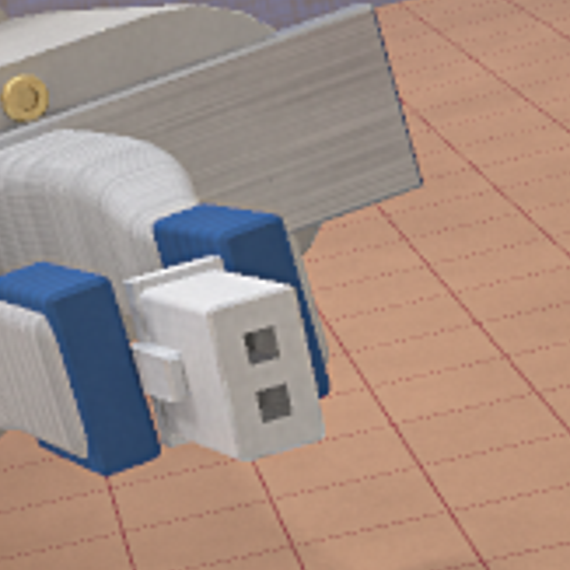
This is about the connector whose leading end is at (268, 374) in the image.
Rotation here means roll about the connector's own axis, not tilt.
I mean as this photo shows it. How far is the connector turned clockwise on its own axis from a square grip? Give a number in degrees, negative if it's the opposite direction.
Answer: 4
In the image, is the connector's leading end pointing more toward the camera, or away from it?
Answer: toward
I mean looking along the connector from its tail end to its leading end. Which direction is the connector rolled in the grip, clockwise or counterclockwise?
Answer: counterclockwise
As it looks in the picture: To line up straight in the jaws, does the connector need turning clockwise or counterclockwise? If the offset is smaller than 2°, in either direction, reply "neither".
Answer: counterclockwise
